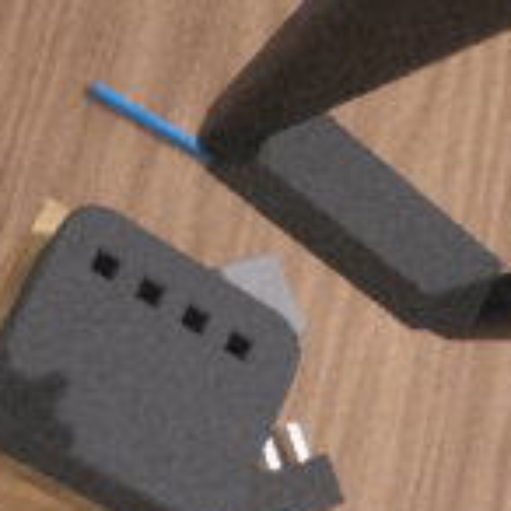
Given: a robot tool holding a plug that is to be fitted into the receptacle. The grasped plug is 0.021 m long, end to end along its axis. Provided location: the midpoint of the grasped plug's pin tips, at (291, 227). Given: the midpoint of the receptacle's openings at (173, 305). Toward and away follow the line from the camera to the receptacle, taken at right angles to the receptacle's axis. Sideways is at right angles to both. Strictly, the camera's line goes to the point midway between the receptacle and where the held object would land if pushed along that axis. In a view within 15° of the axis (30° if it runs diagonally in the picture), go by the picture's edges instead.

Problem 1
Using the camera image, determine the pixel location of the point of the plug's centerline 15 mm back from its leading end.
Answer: (357, 218)
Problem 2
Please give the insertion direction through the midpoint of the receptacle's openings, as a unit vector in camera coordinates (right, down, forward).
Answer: [-0.39, 0.17, 0.90]
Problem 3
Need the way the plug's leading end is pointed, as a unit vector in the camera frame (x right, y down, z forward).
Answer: [-0.42, -0.16, 0.89]
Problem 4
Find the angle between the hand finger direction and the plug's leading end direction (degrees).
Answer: 10.7
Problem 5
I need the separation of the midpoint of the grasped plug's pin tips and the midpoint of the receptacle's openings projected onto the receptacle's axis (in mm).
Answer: 43
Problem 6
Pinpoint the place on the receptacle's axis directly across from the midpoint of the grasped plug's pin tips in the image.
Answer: (306, 183)
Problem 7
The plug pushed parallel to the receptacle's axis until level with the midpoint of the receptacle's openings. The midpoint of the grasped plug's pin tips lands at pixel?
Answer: (159, 341)
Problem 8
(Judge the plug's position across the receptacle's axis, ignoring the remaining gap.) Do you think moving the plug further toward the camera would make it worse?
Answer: Yes
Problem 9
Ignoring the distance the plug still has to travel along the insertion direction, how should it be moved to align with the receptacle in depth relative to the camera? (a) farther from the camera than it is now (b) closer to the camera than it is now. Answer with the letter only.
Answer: a
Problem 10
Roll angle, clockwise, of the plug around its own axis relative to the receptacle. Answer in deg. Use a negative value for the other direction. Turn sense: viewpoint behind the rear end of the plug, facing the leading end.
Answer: 0.0
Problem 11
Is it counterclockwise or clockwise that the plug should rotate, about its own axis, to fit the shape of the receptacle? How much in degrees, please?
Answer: 0.0°
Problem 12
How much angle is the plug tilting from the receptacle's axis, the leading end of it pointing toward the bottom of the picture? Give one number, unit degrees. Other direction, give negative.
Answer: -15.6
